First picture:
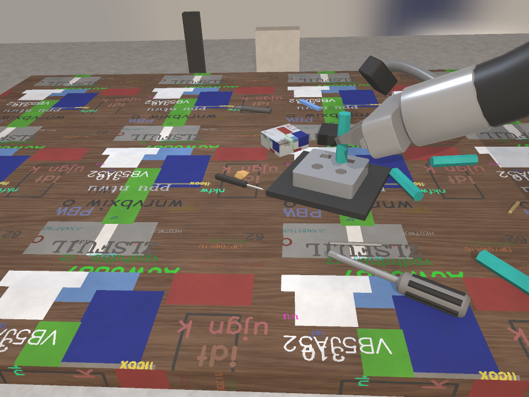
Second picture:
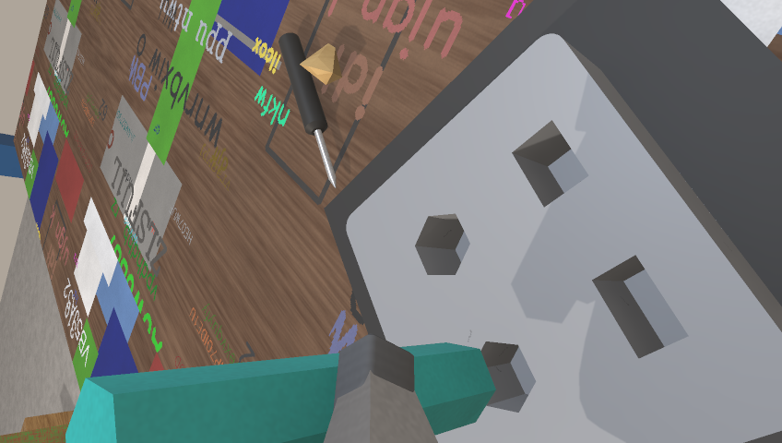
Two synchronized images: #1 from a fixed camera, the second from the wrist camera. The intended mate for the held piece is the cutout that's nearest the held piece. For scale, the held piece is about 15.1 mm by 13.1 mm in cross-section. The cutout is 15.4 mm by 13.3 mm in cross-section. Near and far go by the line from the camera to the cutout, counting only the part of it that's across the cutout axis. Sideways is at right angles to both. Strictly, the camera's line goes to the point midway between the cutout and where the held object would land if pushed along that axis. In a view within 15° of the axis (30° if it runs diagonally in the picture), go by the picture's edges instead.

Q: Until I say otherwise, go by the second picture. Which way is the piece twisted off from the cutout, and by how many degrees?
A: Clockwise, 3°
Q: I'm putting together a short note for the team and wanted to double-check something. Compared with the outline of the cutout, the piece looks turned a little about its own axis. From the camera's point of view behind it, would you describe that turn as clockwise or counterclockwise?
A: Clockwise
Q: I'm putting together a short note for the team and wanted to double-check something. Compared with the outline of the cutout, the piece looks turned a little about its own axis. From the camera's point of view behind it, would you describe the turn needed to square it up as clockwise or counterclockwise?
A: Counterclockwise
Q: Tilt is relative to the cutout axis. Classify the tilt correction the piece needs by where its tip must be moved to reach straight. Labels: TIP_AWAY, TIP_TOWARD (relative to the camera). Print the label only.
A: TIP_TOWARD
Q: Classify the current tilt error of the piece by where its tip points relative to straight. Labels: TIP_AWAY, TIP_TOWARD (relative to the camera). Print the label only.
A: TIP_AWAY
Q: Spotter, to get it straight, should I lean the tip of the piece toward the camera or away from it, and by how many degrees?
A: Toward the camera, 2°
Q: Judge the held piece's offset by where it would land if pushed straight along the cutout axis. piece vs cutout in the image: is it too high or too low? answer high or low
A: high
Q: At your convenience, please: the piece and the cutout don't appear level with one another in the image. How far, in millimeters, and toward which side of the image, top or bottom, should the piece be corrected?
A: Toward the bottom, 0.8 mm
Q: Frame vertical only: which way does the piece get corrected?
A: Toward the bottom
